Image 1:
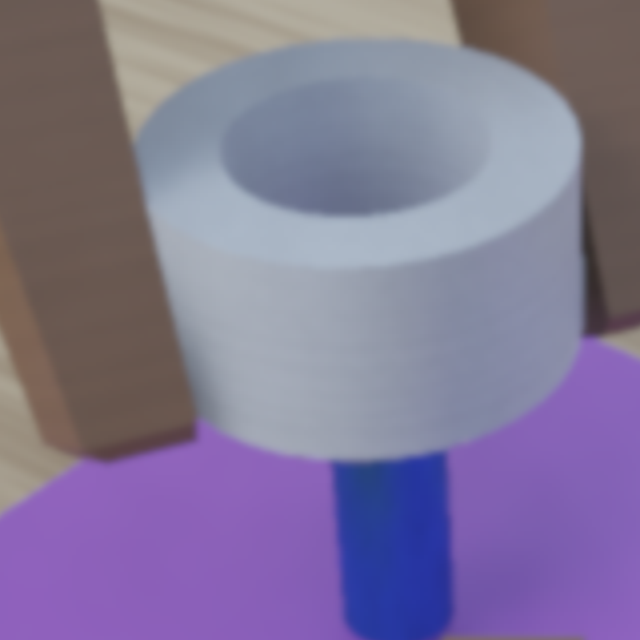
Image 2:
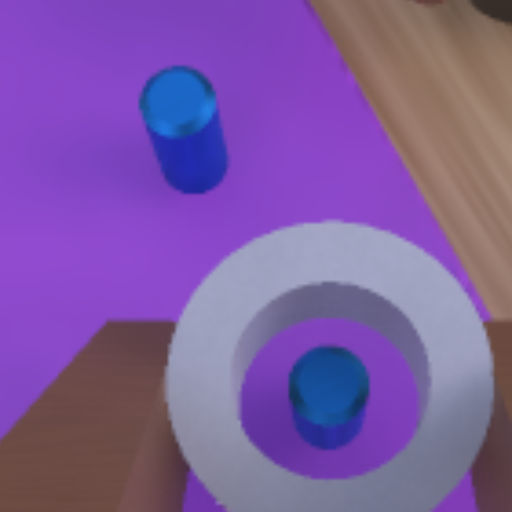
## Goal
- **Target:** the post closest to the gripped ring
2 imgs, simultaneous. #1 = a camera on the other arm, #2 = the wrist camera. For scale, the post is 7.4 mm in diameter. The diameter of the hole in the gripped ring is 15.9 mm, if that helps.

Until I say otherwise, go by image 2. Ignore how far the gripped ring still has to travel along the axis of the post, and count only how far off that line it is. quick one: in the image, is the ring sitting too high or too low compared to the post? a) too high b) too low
b
